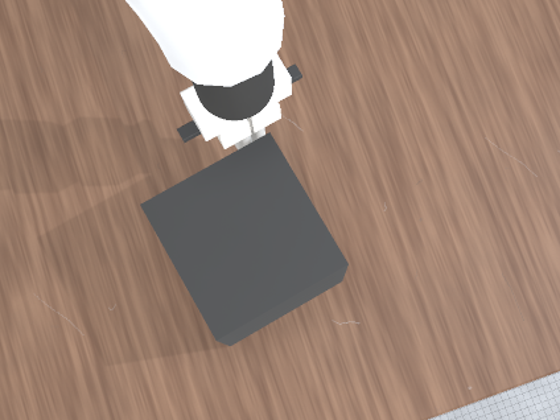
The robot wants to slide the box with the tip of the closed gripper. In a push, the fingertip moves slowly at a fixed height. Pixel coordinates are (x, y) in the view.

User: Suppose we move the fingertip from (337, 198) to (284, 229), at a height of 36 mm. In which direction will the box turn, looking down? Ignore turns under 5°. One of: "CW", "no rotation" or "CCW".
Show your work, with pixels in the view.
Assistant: In the view, it goes mostly left.
The center of mass is at (248, 246).
The push's line passes through the center of mass.
Pushing left, through the center of mass, slides it with almost no turn.
Answer: no rotation
